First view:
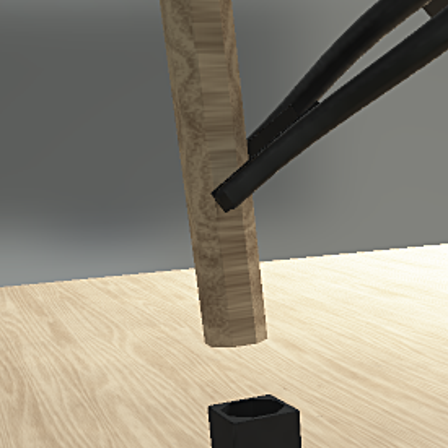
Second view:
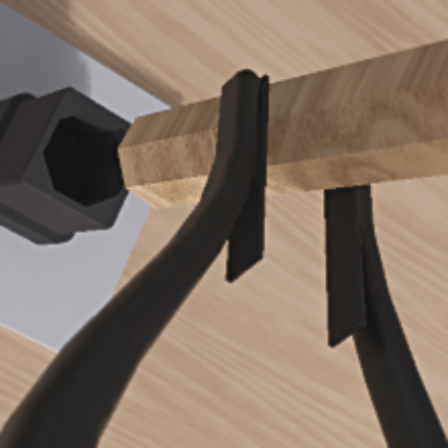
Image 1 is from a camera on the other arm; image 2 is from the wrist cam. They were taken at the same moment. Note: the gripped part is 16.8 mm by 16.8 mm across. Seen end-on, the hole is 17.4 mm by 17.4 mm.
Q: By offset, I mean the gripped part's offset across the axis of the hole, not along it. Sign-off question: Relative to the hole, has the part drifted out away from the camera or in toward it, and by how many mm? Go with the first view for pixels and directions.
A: Out away from the camera, 5.1 mm

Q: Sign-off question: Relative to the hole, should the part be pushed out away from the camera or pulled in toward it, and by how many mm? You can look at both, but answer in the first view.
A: In toward the camera, 5.1 mm

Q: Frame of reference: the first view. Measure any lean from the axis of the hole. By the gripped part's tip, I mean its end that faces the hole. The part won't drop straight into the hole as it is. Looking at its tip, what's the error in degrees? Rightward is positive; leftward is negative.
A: +2°

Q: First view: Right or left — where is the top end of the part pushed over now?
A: It is pushed over to the left.

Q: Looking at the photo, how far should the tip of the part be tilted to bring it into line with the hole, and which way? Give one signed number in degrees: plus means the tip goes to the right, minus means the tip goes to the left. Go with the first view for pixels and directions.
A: -2°

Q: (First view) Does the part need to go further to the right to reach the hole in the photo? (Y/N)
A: Y

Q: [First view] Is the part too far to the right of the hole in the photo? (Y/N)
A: N

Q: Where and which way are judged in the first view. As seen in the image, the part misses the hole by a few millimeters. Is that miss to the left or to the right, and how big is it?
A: To the left, 3.1 mm
